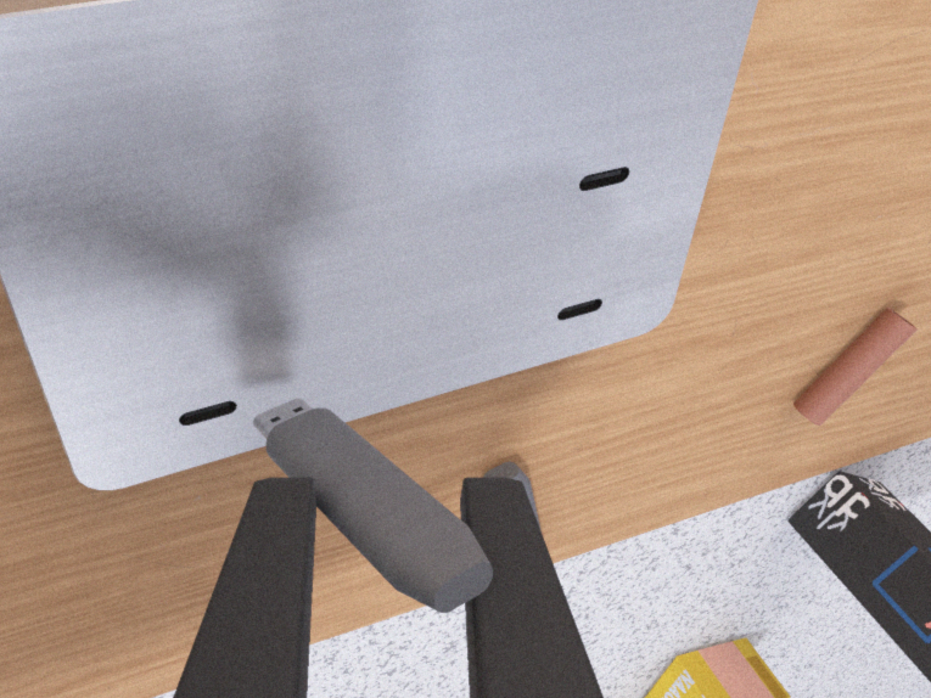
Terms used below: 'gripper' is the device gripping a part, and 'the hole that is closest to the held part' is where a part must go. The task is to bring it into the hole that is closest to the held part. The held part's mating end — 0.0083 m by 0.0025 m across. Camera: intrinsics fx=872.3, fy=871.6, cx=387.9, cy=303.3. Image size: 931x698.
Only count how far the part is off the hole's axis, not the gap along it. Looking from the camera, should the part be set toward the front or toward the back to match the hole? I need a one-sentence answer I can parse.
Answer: It should be set toward the front.

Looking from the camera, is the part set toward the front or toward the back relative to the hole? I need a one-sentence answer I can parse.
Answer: It is set toward the back.

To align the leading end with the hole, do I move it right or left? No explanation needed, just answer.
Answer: Left

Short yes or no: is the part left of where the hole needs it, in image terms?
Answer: No

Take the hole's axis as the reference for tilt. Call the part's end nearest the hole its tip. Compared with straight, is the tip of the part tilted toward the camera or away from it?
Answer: The tip is tilted 16° away from the camera.

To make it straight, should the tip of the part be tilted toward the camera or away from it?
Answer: The tip should be tilted 16° toward the camera.

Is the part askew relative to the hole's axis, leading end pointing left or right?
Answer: Left

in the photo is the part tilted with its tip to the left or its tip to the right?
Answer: left

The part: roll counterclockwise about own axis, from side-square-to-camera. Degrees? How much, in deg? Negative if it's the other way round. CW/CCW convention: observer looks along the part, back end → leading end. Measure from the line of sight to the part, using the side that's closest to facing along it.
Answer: -29

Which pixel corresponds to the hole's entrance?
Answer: (208, 413)

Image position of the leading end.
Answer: (278, 412)

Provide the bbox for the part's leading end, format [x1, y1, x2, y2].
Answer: [252, 397, 303, 428]

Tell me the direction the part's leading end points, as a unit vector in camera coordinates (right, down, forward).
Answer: [-0.53, -0.30, 0.79]

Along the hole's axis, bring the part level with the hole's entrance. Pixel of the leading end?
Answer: (271, 396)

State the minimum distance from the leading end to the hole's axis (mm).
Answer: 10
